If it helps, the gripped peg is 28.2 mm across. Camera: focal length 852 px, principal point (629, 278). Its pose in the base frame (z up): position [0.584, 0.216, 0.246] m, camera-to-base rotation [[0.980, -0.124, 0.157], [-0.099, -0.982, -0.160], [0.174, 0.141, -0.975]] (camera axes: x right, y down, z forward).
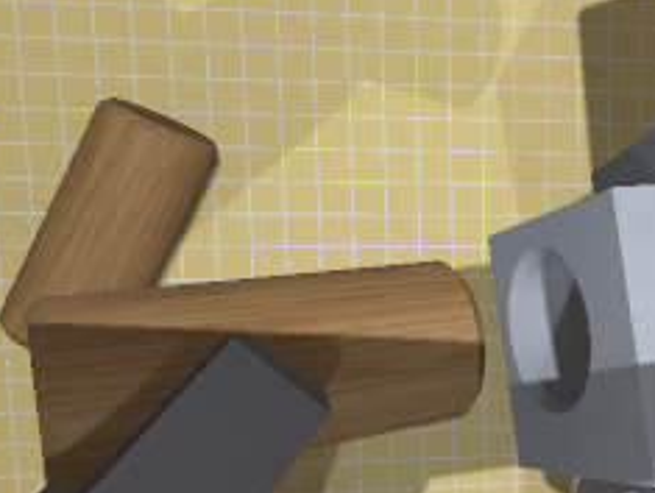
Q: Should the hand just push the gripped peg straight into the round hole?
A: Not yet. Shift the gripped peg 1.0 mm toward the bottom of the picture and 4.9 mm to the far side. Then slide it straight in.
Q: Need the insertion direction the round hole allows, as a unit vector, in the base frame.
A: [0.91, -0.08, -0.41]
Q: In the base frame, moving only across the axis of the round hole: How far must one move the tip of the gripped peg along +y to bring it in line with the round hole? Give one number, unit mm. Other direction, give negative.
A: -1.9
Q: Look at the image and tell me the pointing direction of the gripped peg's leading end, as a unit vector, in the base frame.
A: [0.90, -0.07, -0.43]
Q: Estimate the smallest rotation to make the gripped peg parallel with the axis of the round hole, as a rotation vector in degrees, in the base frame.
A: [0, -1, 0]
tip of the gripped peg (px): (455, 338)
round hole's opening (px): (546, 330)
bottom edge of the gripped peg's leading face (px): (464, 405)
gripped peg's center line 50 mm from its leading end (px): (135, 386)
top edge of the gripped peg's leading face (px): (445, 271)
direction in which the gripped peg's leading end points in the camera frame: [0.81, -0.10, 0.57]
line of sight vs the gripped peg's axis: 67 degrees
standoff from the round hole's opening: 20.9 mm
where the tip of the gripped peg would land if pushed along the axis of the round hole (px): (557, 323)
